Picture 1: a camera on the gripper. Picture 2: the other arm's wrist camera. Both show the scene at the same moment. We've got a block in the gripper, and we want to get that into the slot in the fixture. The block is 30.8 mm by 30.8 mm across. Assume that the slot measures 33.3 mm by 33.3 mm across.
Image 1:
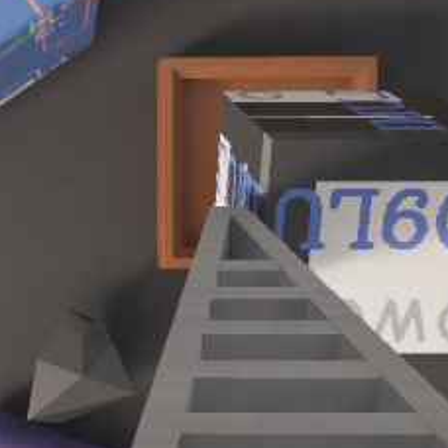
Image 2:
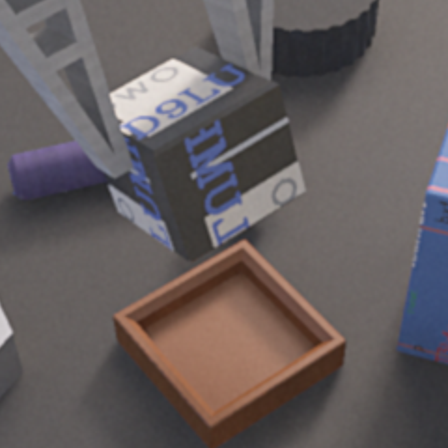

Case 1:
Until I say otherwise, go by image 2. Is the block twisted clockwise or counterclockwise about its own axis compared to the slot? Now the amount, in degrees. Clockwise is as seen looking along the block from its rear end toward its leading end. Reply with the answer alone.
0°

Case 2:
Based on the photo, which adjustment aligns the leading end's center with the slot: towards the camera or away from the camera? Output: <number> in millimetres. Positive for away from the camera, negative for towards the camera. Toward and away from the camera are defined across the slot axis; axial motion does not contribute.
-6

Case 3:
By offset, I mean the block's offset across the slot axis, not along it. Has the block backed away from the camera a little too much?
Yes

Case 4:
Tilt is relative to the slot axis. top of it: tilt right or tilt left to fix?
right

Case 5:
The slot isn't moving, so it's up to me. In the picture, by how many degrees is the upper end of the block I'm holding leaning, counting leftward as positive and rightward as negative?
13°

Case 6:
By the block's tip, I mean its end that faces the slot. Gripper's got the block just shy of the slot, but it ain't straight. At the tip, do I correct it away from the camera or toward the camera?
Away

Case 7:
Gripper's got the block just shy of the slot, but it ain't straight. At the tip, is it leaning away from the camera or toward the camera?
Toward
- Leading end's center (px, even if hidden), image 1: (314, 188)
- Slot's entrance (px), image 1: (270, 161)
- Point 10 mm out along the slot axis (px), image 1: (281, 158)
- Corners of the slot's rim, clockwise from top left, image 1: (182, 76), (357, 75), (358, 248), (183, 248)
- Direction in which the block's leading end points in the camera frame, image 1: [0.01, -0.30, 0.95]
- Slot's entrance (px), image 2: (228, 327)
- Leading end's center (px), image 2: (210, 204)
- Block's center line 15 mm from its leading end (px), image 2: (192, 147)
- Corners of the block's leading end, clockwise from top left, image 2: (125, 214), (227, 153), (300, 194), (192, 262)
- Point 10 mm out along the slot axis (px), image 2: (227, 302)
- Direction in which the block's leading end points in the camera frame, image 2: [0.25, 0.72, 0.65]
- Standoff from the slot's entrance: 38 mm
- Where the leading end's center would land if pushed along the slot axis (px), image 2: (214, 309)
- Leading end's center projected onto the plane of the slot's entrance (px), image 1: (266, 196)

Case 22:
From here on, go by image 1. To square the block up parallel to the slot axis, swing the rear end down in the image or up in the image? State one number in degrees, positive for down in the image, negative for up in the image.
-19

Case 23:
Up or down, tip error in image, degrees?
Up 19°
